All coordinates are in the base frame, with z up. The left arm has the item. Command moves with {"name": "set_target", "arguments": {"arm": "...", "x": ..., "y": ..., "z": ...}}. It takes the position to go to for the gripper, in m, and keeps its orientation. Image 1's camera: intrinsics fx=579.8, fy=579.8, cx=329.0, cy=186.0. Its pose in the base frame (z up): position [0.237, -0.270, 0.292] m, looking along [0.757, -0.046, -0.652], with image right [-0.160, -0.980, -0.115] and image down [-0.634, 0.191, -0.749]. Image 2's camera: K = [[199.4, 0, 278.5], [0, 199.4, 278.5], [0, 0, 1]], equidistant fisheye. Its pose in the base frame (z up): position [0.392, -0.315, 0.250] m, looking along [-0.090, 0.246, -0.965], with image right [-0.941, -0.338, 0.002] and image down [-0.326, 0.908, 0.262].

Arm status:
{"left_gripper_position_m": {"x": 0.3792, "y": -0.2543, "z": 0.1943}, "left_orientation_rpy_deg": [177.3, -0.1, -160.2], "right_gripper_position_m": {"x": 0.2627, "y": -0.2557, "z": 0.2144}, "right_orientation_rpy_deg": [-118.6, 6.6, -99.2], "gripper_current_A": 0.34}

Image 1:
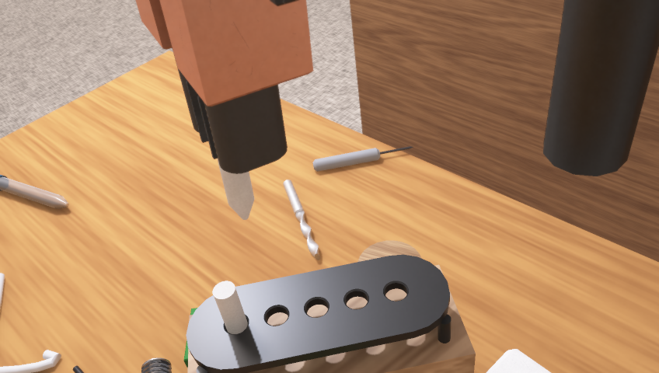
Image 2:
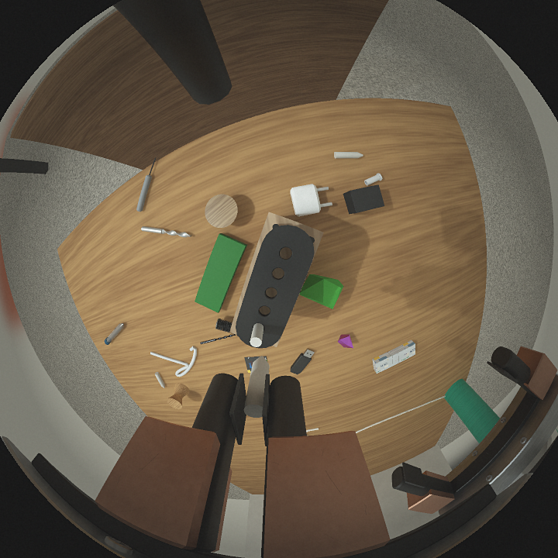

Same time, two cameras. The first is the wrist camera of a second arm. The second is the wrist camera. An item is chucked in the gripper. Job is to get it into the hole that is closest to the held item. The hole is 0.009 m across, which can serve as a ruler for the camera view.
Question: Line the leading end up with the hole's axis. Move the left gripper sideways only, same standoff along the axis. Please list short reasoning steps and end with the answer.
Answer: Now at {"x": 0.3792, "y": -0.2543, "z": 0.1943}
Move by {"x": 0.0025, "y": -0.0007, "z": 0.0000}
x: 0.3792 + 0.0025 = 0.3817
y: -0.2543 - 0.0007 = -0.2550
z: 0.1943 + 0.0000 = 0.1943
Answer: {"name": "set_target", "arguments": {"arm": "left", "x": 0.3817, "y": -0.2550, "z": 0.1943}}

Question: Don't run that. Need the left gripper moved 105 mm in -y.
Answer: {"name": "set_target", "arguments": {"arm": "left", "x": 0.3792, "y": -0.3593, "z": 0.1943}}
